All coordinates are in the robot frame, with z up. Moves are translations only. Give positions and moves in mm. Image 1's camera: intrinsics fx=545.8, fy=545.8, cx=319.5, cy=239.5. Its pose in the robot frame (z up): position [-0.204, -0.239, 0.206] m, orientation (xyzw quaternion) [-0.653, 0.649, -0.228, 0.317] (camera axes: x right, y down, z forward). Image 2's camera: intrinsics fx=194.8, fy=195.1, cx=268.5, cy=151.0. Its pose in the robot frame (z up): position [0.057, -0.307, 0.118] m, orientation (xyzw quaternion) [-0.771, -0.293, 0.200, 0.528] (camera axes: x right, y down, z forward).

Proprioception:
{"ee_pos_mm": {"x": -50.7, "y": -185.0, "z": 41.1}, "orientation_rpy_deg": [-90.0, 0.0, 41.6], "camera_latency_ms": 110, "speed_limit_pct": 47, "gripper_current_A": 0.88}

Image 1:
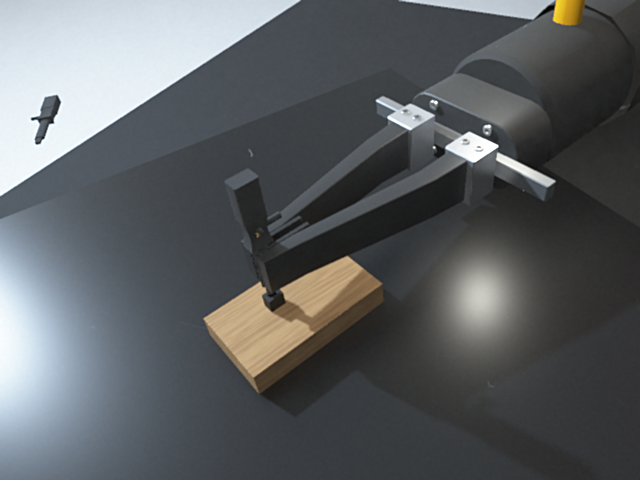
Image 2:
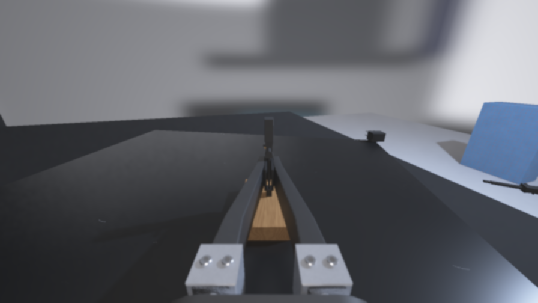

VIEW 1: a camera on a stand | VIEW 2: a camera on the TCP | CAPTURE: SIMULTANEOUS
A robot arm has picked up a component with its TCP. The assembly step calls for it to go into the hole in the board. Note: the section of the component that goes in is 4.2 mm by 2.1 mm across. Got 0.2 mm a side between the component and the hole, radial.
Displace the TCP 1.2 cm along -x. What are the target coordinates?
{"x": -62.7, "y": -185.0, "z": 41.1}
